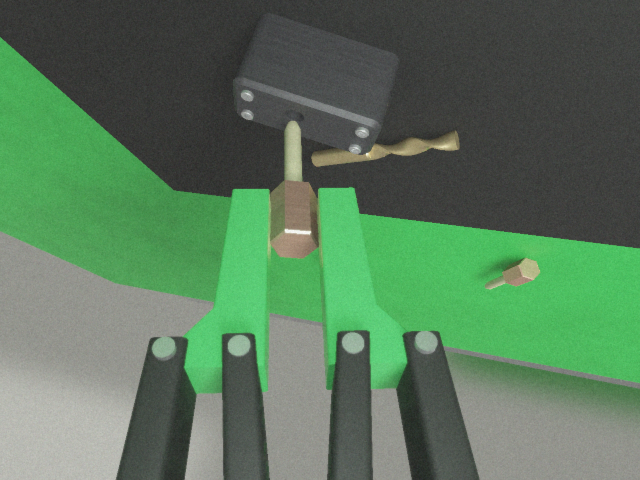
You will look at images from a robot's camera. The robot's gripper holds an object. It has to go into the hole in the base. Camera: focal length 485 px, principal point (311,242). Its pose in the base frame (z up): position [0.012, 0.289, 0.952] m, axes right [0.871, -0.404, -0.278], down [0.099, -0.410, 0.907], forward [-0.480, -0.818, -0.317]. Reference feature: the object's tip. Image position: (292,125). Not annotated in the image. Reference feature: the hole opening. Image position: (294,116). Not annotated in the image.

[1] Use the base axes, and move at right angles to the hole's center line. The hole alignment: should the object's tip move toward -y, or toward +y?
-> +y
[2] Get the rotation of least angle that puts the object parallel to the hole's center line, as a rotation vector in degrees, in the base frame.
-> [10, -24, 0]
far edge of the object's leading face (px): (291,129)
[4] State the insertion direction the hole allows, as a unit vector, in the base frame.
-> [0.00, 0.00, -1.00]
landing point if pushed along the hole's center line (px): (294,119)
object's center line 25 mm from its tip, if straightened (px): (269,191)
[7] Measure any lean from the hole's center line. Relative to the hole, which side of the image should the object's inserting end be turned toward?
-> Right
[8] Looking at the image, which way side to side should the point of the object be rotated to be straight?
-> Right
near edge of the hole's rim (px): (296,111)
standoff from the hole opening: 2 mm
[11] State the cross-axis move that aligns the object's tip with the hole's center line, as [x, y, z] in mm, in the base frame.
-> [0.9, 1.8, 0.0]
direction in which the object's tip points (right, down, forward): [-0.03, -0.79, 0.61]
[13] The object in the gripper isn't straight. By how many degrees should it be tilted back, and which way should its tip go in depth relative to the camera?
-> 23°, tip toward the camera
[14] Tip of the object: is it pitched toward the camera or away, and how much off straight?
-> Away, 23°
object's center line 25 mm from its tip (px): (293,178)
